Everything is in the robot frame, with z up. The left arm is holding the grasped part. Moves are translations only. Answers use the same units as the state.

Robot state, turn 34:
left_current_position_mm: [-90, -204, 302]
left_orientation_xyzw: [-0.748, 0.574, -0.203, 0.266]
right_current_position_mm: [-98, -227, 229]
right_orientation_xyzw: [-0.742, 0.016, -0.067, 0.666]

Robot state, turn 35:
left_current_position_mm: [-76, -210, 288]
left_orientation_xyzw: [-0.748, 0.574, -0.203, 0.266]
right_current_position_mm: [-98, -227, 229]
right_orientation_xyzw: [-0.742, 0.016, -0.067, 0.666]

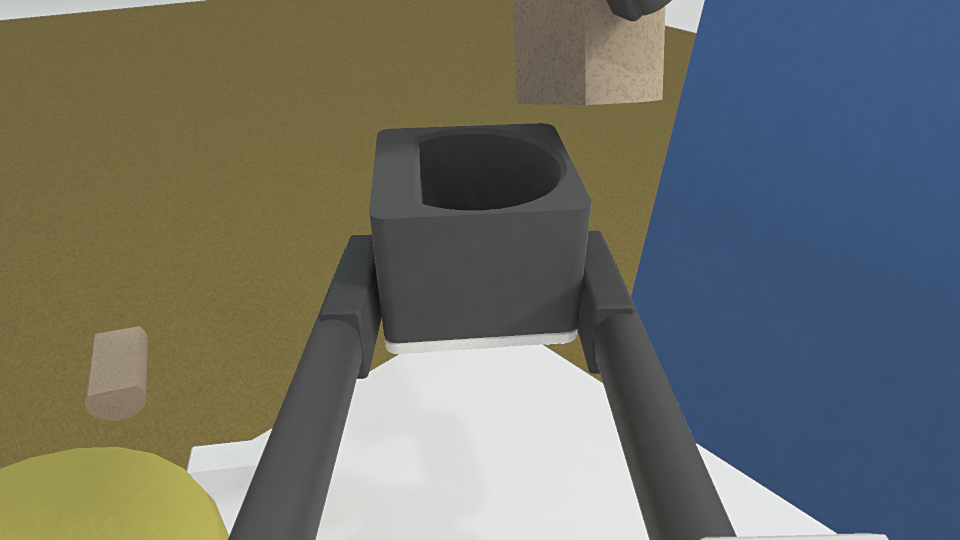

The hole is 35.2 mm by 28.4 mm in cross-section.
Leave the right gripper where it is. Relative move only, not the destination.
[0, 0, 0]

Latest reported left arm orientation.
[-0.748, 0.574, -0.203, 0.266]
